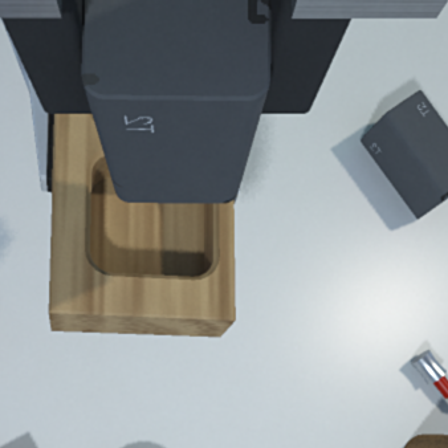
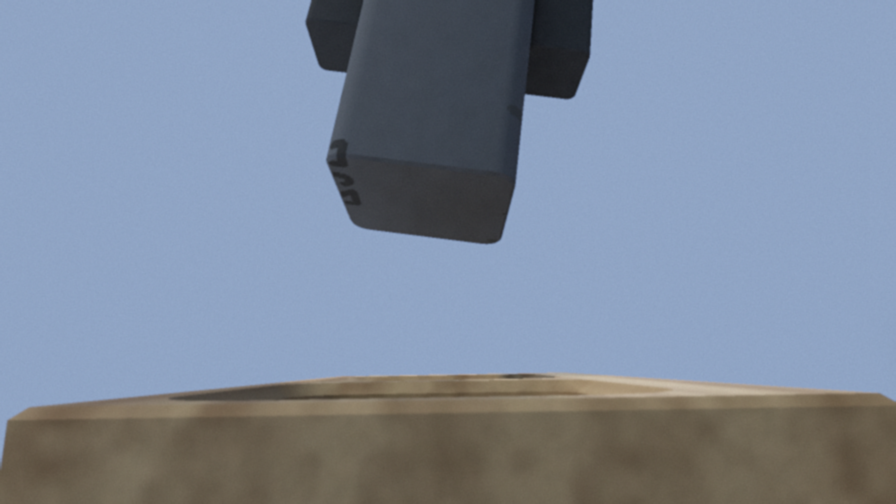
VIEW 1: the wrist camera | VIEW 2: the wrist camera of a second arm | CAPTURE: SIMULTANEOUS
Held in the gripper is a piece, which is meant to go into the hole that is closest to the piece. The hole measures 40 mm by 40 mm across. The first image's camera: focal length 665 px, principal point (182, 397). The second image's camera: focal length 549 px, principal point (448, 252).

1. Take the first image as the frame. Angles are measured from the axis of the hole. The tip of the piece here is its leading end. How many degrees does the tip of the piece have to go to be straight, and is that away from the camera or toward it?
10°, toward the camera
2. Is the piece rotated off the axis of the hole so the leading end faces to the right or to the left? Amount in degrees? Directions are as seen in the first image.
6° right
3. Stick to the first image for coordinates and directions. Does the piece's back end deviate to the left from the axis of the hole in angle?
Yes
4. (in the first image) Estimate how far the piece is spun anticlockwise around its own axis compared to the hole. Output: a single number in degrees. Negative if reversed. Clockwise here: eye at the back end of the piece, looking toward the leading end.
0
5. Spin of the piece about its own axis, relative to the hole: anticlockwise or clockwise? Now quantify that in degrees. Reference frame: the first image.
0°
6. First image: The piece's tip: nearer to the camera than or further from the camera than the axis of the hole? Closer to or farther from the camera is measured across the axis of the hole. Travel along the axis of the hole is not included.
Further
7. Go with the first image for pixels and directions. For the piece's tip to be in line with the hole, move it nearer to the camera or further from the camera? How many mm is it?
7 mm nearer
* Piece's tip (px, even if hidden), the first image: (177, 142)
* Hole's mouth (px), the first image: (153, 213)
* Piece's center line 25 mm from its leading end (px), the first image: (177, 100)
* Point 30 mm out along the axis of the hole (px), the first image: (165, 168)
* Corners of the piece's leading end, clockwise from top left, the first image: (117, 81), (237, 83), (236, 202), (116, 201)
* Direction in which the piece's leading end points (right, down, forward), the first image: [-0.01, 0.01, 1.00]
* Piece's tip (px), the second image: (422, 206)
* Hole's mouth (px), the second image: (439, 377)
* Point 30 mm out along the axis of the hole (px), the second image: (437, 230)
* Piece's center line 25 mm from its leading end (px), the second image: (439, 101)
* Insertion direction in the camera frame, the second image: [0.02, 0.98, -0.20]
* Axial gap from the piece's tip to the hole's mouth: 33 mm
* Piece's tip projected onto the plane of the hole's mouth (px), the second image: (423, 378)
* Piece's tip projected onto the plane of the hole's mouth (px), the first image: (161, 195)
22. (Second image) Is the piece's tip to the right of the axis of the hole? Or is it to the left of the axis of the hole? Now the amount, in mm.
3 mm left
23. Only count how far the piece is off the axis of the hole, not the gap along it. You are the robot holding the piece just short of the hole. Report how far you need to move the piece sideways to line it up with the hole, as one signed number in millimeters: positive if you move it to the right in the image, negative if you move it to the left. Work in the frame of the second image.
+3 mm
